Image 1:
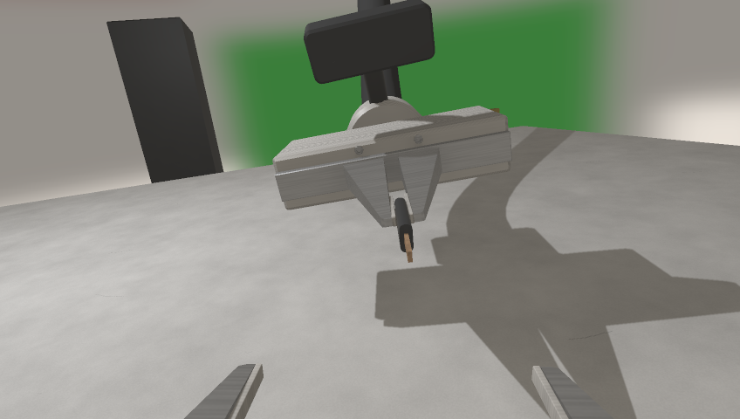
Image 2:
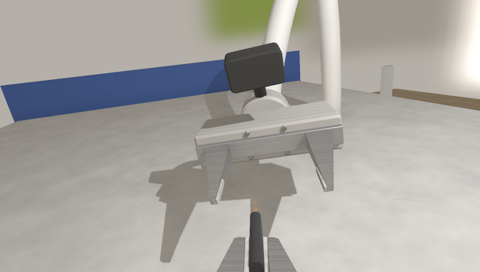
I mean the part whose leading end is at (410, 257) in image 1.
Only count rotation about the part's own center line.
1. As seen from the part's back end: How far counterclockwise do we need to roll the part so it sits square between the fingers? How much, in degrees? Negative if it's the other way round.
-5
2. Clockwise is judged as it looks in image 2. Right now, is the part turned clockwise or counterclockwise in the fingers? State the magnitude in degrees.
5° counterclockwise
